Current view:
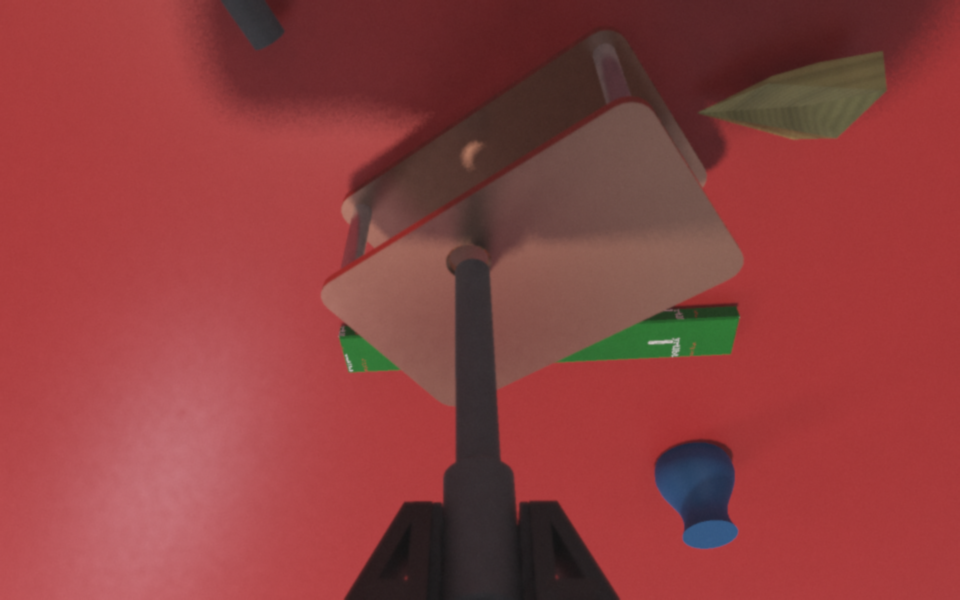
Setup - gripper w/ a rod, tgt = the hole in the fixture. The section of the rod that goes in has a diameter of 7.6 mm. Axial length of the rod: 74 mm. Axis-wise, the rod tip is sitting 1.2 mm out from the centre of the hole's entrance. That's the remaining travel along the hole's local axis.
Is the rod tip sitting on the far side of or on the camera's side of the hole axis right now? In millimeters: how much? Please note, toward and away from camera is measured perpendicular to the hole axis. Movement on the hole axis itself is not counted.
1.7 mm to the far side

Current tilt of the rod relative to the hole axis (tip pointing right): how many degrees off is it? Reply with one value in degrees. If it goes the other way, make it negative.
-1
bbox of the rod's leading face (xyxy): [454, 258, 489, 285]
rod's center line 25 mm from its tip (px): (475, 356)
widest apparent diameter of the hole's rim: 40 px
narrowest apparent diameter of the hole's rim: 30 px
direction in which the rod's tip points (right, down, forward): [-0.02, -0.67, 0.75]
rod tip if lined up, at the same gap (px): (468, 265)
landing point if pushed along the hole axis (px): (472, 268)
